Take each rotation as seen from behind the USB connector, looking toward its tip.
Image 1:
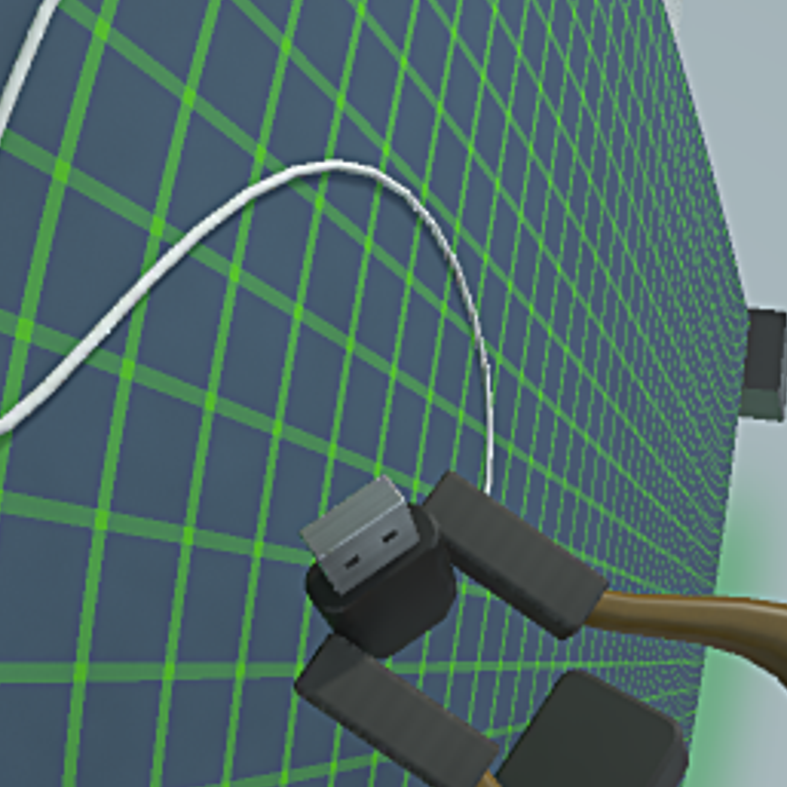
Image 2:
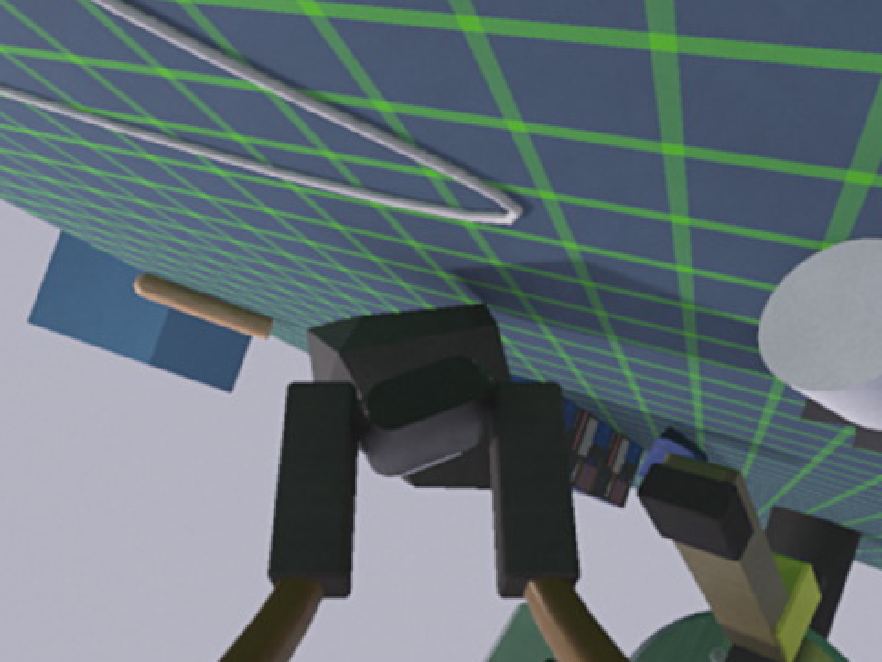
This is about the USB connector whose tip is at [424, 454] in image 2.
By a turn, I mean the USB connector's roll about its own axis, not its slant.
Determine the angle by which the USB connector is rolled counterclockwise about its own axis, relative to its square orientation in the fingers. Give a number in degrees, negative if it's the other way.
21
